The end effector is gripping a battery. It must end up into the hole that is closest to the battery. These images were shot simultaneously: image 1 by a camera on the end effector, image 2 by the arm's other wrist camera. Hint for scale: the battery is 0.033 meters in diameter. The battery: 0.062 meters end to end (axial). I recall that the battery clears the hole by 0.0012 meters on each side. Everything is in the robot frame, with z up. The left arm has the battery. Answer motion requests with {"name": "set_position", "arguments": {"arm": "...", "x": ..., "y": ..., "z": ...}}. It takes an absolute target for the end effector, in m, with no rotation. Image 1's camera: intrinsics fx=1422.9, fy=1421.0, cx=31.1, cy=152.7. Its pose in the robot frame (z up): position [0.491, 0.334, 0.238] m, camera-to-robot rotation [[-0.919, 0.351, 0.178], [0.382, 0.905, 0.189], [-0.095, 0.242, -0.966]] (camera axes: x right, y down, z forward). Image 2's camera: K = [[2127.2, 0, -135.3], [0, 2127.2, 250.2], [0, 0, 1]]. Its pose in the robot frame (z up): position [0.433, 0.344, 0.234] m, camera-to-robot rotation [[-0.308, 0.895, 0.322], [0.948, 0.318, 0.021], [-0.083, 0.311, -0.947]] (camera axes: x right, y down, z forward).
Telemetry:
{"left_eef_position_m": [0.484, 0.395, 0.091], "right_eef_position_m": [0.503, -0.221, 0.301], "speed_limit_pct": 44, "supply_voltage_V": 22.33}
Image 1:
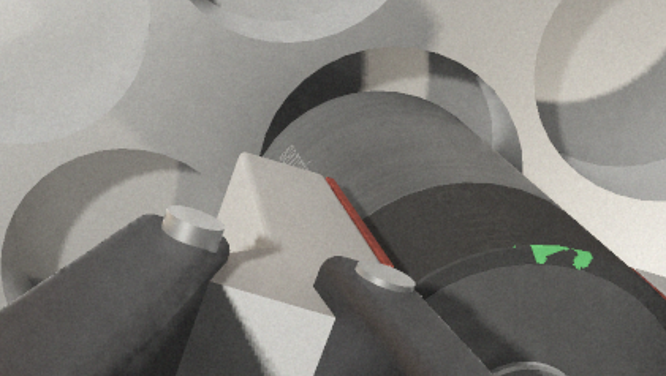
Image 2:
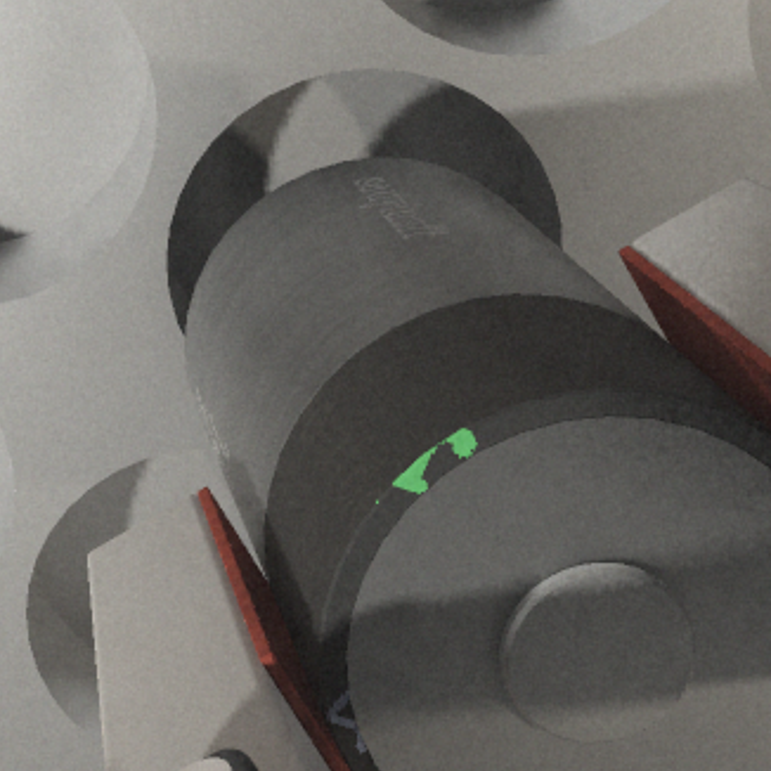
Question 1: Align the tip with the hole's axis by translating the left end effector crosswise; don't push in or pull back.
{"name": "set_position", "arguments": {"arm": "left", "x": 0.480, "y": 0.394, "z": 0.091}}

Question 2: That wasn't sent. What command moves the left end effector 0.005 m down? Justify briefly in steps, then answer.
Now at [0.484, 0.395, 0.091]
Move by [0.000, 0.000, -0.005]
x: 0.484 + 0.000 = 0.484
y: 0.395 + 0.000 = 0.395
z: 0.091 - 0.005 = 0.086
Final answer: {"name": "set_position", "arguments": {"arm": "left", "x": 0.484, "y": 0.395, "z": 0.086}}
